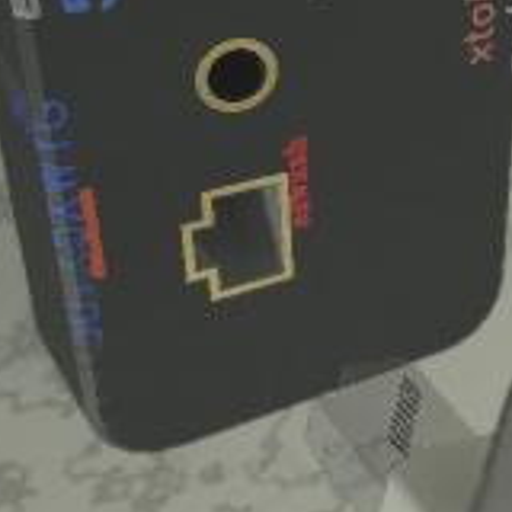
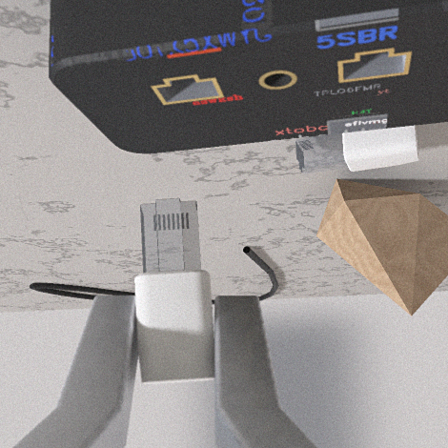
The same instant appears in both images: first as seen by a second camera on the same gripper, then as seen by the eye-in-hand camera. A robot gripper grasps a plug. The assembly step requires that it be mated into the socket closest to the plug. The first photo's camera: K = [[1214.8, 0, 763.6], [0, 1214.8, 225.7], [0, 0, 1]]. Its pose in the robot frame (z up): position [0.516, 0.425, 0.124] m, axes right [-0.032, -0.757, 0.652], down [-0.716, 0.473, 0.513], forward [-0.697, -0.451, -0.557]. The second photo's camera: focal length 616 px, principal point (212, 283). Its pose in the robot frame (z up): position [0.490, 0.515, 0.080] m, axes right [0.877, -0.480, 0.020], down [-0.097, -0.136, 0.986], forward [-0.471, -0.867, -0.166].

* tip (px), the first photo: (362, 409)
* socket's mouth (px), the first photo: (249, 236)
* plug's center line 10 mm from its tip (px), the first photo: (412, 471)
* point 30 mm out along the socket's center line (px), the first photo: (385, 406)
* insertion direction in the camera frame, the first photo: [-0.65, -0.51, 0.56]
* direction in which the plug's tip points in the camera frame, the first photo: [-0.65, -0.48, 0.59]
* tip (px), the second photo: (169, 206)
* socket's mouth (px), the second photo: (188, 91)
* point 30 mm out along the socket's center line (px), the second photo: (190, 227)
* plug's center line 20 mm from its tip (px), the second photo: (174, 300)
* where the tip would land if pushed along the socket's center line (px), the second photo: (168, 94)
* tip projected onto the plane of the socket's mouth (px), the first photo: (253, 270)
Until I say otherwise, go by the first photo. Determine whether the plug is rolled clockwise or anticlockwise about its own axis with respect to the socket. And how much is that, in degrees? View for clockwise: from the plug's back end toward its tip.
13° clockwise
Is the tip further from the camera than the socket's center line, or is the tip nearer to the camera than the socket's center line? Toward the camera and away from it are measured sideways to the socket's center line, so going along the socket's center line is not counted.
further
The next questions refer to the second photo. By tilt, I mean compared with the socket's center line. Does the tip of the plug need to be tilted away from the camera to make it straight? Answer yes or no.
no
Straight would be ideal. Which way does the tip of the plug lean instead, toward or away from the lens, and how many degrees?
Away from the lens, 2°
